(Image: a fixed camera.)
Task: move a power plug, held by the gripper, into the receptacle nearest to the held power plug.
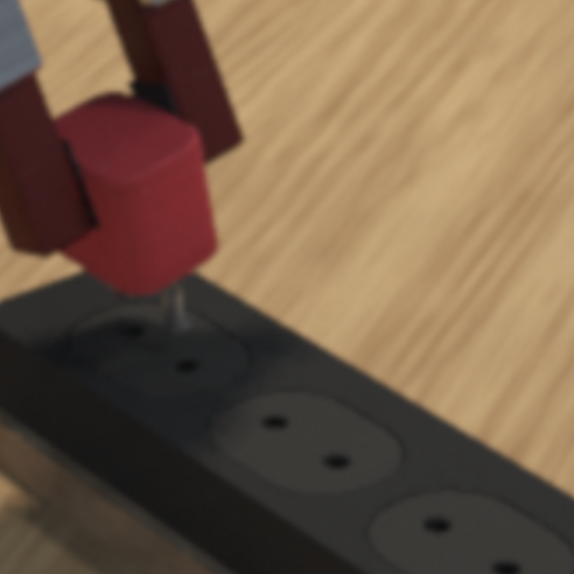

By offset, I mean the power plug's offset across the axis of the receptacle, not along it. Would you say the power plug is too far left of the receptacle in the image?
Yes
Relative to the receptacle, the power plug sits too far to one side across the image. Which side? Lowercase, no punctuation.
left
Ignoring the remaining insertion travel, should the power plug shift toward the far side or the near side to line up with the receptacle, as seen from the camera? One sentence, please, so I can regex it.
It should shift toward the near side.
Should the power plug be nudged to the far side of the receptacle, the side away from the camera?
No
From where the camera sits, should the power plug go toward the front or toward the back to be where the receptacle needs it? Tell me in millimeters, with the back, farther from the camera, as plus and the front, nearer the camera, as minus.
-6.2 mm
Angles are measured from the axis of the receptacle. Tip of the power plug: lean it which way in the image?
Left
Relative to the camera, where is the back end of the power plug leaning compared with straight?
Toward the camera
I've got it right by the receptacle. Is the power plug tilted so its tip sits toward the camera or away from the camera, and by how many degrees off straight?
Tip away from the camera, 7°
